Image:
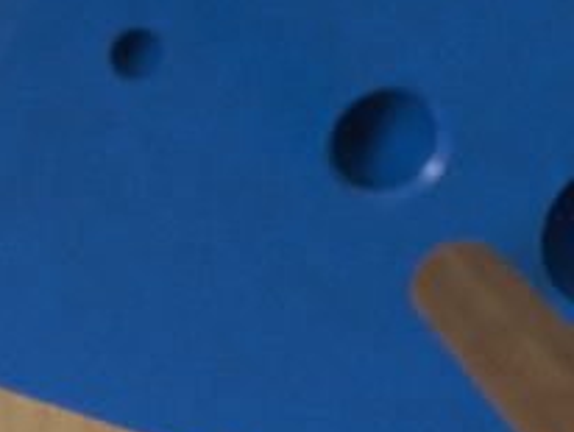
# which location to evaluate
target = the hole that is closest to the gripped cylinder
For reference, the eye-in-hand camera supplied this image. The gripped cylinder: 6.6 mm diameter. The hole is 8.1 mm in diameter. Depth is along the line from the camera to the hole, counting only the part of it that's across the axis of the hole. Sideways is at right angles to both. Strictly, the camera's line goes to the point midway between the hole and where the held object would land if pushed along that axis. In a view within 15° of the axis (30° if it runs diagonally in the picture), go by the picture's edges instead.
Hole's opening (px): [388, 145]
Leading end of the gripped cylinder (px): [461, 285]
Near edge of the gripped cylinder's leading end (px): [427, 254]
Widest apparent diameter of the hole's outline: 111 px
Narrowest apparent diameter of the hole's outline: 97 px
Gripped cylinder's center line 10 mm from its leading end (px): [535, 369]
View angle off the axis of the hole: 36 deg
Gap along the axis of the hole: 11 mm
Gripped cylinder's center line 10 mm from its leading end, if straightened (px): [550, 370]
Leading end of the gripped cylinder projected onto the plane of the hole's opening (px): [379, 208]
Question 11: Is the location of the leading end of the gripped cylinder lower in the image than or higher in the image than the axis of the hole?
Lower
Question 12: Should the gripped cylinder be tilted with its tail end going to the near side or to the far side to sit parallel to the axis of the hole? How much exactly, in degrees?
Far side, 4 deg
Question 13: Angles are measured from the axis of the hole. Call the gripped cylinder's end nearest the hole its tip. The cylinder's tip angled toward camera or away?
away
